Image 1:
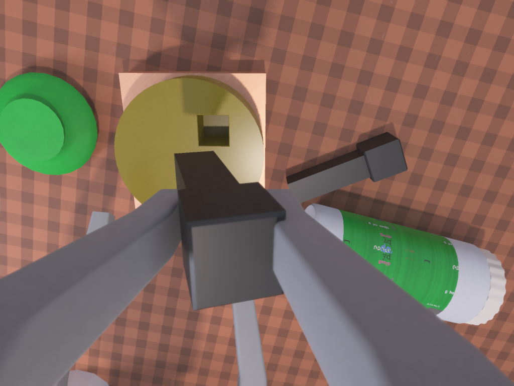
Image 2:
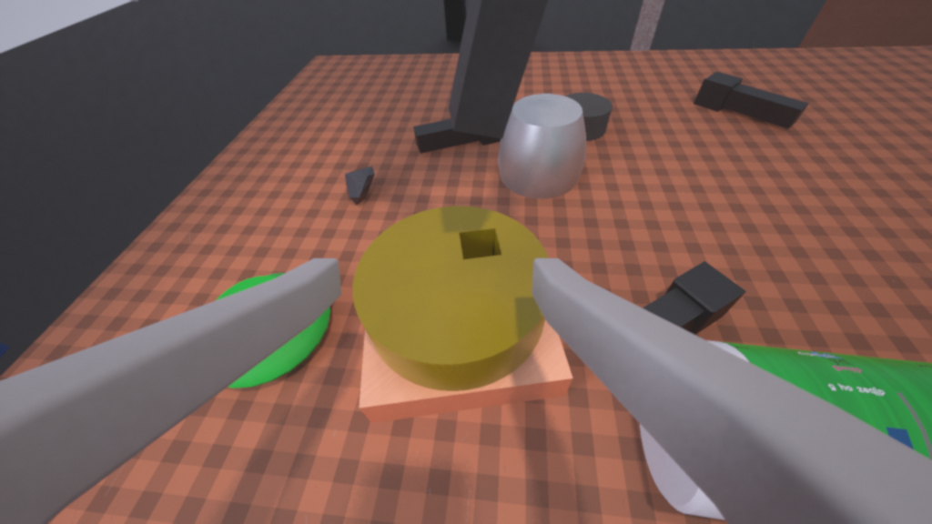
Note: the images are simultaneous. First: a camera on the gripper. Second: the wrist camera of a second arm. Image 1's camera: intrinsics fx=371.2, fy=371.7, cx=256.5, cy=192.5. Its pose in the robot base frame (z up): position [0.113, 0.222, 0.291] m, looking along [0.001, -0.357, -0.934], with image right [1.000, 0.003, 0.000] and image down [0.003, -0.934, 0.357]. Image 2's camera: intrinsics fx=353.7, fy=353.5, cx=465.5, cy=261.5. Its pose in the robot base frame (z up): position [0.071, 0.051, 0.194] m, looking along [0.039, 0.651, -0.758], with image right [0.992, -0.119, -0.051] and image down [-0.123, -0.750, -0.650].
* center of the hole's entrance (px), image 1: [213, 130]
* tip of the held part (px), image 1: [195, 171]
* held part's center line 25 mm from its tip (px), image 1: [203, 188]
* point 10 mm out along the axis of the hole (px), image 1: [211, 134]
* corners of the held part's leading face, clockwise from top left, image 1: [173, 153], [213, 150], [215, 187], [177, 191]
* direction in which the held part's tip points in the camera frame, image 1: [-0.28, -0.33, 0.90]
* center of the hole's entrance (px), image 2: [479, 242]
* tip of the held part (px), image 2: [474, 122]
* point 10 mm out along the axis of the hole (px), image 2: [479, 228]
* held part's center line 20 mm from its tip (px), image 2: [490, 63]
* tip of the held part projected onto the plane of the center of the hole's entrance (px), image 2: [479, 249]
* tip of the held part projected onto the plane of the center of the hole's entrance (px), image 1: [212, 138]

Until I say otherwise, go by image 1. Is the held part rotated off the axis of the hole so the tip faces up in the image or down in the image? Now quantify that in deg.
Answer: 1° down

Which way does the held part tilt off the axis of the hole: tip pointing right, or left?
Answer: left

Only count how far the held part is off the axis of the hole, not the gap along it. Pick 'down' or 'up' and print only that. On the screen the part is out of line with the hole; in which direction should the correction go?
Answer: up

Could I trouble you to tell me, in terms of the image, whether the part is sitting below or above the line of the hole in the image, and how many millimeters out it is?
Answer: Below, 4.7 mm

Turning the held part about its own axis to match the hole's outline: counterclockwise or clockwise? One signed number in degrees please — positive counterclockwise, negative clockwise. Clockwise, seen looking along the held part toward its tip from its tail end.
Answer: 0
